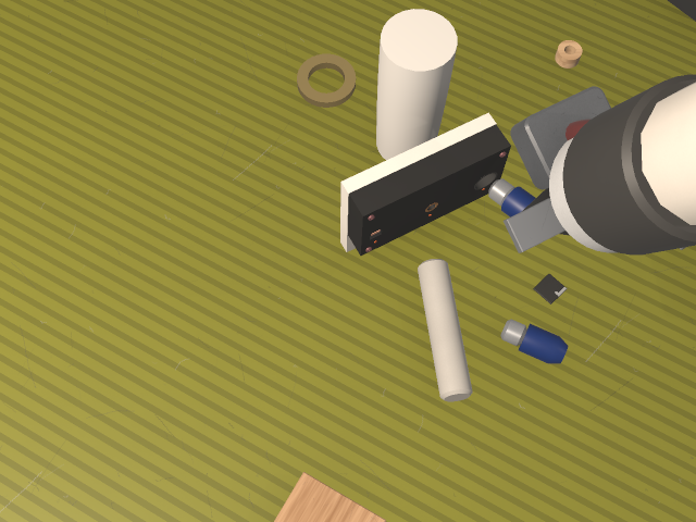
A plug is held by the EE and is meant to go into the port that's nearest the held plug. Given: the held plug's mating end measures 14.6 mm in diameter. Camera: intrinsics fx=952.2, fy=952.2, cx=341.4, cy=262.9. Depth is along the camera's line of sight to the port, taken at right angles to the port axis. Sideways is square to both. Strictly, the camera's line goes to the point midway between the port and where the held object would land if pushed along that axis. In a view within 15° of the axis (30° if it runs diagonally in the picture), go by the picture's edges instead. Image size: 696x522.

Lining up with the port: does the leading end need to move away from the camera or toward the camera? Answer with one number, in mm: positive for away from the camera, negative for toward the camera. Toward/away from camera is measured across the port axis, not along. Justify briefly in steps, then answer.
Leading end at (494, 186), port at (485, 181)
Gap along the axis ≈ 8.5 mm
Pushed straight in, it lands at (486, 176)
Its miss has a component of 3.4 px toward the camera
Scale that way ≈ 0.56 px/mm
Offset = 3.4 / 0.56 = 6.1 mm
=> 6.1
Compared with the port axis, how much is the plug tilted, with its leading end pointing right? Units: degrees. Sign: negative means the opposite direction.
-18
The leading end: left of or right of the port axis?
Right
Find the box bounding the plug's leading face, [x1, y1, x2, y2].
[488, 179, 499, 193]
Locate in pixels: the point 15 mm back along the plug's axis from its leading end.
(512, 199)
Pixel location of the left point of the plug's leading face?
(488, 192)
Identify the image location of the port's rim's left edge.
(475, 187)
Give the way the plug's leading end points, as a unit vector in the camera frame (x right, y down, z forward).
[-0.70, -0.59, 0.40]
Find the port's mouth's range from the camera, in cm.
62.1 cm
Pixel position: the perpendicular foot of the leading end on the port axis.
(492, 191)
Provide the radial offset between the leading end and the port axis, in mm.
6.6 mm
